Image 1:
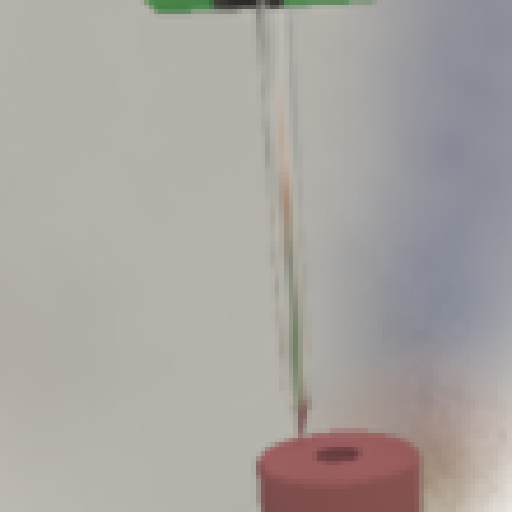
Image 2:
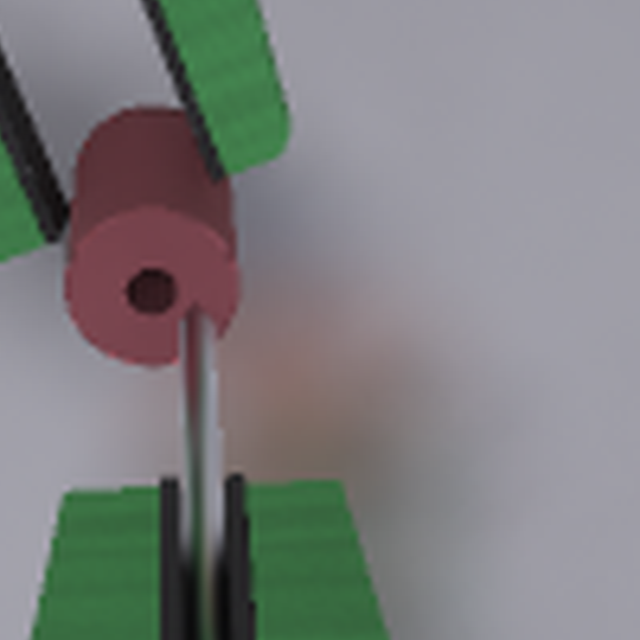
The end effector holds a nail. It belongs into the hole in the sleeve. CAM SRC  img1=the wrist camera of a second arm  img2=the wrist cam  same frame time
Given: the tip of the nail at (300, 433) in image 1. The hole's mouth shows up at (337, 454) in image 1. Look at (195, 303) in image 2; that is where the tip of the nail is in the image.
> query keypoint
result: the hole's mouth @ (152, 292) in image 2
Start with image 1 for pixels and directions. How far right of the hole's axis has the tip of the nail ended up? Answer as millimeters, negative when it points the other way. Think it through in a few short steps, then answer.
Tip at (300, 433), hole at (337, 454)
Gap along the axis ≈ 1.7 mm
Pushed straight in, it lands at (301, 451)
Its miss has a component of 35.6 px left
Scale that way ≈ 10.61 px/mm
Offset = 35.6 / 10.61 = 3.4 mm
Answer: -3.4
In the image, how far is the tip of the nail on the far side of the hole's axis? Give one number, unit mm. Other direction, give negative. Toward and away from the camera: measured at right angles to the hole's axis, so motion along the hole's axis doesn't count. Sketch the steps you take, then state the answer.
Image 1: tip at (300, 433), hole at (337, 454)
Image 2: tip at (195, 303), hole at (152, 292)
Let g be the gap along the axis, d the offset away from image 1's camera, and s the offset to the right in image 1
s ≈ -3.4 mm
In image 1 it looks 2.1 mm out along the axis: 0.95 g + 0.31 d = 2.1
In image 2 it looks 1.0 mm out along the axis: 0.46 g + 0.82 d + 0.35 s = 1.0
Solving: g = 1.6 mm, d = 1.8 mm
Answer: 1.8
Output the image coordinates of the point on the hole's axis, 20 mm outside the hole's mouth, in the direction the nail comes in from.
(326, 233)
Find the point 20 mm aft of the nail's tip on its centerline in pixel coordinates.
(286, 212)
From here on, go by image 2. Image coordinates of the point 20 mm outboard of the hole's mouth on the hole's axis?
(151, 410)
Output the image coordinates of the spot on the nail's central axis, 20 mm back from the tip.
(199, 424)
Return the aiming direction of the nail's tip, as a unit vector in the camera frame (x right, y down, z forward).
[-0.02, -0.59, 0.81]
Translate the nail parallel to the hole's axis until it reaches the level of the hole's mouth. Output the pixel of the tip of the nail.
(194, 294)
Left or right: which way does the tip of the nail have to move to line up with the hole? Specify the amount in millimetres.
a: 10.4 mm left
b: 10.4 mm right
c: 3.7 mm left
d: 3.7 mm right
c
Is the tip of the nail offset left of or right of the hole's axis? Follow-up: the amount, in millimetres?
3.7 mm right
